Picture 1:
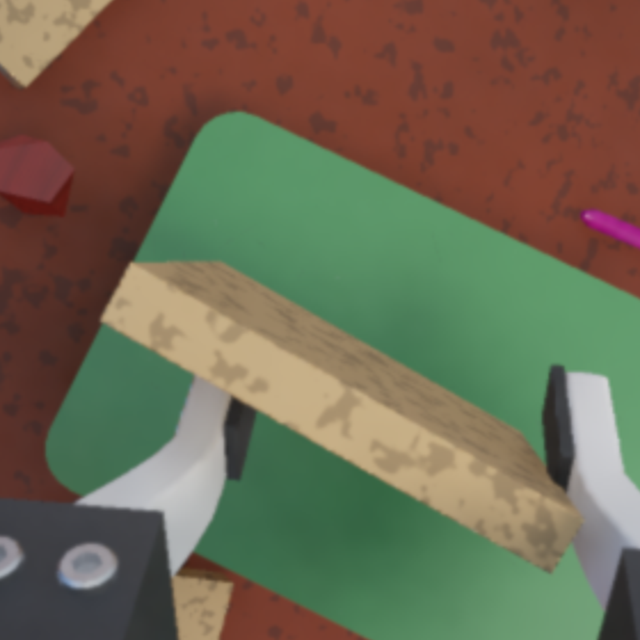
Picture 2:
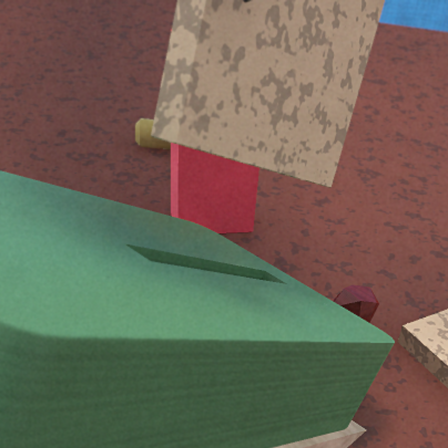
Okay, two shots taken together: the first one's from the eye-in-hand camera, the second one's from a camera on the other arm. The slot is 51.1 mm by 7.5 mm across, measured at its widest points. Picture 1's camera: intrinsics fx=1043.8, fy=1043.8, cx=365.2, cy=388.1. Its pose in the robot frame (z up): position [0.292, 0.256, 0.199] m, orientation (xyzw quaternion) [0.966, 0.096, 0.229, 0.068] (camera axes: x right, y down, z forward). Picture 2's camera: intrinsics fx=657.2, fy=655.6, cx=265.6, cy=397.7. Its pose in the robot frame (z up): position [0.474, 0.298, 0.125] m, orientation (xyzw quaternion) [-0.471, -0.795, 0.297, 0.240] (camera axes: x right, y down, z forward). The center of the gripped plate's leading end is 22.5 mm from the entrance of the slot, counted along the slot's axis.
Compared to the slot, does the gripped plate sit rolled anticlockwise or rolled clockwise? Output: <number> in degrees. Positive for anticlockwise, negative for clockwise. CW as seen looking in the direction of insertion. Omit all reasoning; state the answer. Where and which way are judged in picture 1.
-4

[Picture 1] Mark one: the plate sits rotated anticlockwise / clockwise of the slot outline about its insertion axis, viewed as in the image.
clockwise

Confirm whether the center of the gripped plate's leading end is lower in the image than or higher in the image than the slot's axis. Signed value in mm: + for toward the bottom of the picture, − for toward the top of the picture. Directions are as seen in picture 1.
0.6

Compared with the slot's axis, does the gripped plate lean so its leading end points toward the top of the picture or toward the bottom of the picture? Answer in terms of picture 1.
Up

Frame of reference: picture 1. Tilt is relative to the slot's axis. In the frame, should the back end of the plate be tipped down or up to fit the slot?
up

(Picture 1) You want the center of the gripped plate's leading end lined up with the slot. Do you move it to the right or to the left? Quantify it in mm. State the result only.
Left, 5.9 mm

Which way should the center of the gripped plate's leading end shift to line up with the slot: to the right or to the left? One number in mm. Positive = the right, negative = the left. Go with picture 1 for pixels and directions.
-5.9

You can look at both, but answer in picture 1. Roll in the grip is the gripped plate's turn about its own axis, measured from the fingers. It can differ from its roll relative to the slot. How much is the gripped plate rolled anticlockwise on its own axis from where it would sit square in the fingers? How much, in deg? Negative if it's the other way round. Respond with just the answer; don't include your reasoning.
-26

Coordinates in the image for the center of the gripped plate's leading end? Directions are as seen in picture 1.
[360, 366]

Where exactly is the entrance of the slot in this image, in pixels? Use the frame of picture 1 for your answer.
[329, 372]

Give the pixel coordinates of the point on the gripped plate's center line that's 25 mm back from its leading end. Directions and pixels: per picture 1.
[354, 387]

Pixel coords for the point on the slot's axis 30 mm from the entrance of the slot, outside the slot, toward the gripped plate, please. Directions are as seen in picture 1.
[316, 357]

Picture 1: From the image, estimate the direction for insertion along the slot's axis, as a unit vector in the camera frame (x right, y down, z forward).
[0.03, 0.05, 1.00]

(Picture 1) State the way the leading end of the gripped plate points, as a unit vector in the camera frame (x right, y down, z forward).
[0.03, -0.12, 0.99]

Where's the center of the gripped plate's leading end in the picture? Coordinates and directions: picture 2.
[253, 165]

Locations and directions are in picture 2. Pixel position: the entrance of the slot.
[217, 266]

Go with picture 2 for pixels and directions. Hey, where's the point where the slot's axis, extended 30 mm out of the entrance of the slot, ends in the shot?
[275, 133]

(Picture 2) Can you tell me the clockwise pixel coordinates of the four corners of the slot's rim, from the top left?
[123, 243], [265, 270], [287, 284], [150, 261]

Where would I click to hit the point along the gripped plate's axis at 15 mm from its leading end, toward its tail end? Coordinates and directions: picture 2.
[273, 86]

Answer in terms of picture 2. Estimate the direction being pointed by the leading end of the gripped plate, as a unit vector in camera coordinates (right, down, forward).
[-0.26, 0.91, 0.32]

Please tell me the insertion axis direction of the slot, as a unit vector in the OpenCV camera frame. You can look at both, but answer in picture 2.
[-0.42, 0.85, 0.32]

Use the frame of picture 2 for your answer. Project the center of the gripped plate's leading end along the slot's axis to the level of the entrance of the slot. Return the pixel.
[208, 268]

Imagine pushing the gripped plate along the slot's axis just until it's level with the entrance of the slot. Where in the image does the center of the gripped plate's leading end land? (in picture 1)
[365, 376]

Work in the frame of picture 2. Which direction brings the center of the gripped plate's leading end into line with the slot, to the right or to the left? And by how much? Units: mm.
Right, 1.5 mm

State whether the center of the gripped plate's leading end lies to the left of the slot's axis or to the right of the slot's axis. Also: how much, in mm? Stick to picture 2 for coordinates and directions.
Left, 1.5 mm
